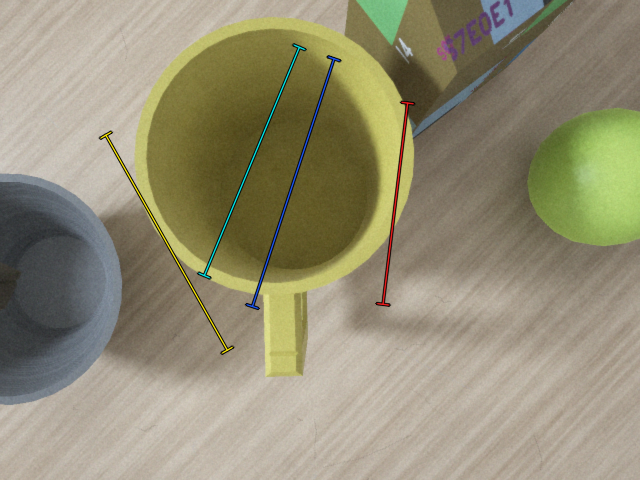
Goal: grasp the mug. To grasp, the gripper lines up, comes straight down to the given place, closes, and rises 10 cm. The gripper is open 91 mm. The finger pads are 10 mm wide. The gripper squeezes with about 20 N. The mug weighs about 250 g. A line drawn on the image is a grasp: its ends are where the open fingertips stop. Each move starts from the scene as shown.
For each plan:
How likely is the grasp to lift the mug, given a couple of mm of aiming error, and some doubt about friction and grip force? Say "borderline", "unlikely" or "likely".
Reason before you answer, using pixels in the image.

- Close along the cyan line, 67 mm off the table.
Open fingertips: (204, 275) and (299, 47)
Way in: clear.
The fingers overlap it by 32 mm from their tips.
Width at the pads: 79 mm
Once gripped, the pads press on it about 10° from head-on.
Weight: about 250 g
Center of mass: (288, 198), 17 mm horizontally from the middle of where it's gripped
The pads can hold that.
Answer: likely

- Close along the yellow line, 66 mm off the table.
Open fingertips: (105, 135) and (227, 350)
Way in: clear.
Between the pads: nothing. They close 3 mm to the side of it.
Answer: unlikely
